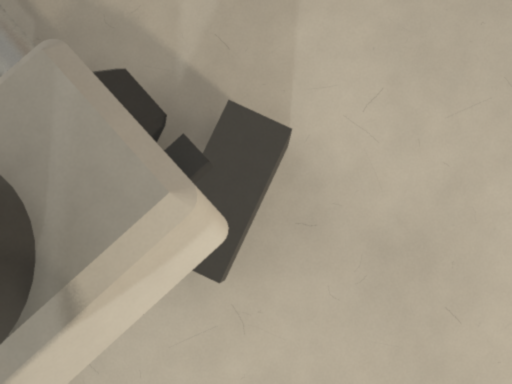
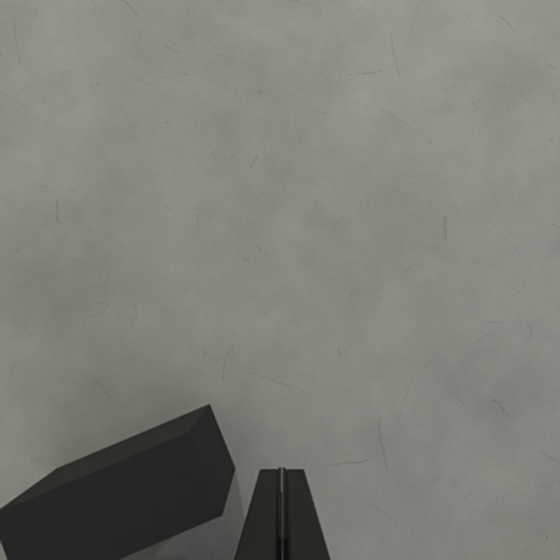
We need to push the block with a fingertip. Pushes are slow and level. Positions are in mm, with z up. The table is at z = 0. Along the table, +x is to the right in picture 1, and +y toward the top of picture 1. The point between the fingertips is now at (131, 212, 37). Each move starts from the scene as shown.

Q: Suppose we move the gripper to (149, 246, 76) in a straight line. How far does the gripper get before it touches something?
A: All the way

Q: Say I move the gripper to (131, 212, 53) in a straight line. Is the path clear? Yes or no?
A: Yes

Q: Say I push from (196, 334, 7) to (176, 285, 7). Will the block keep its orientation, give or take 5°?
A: Yes.

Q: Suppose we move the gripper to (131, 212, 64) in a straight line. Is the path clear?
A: Yes.
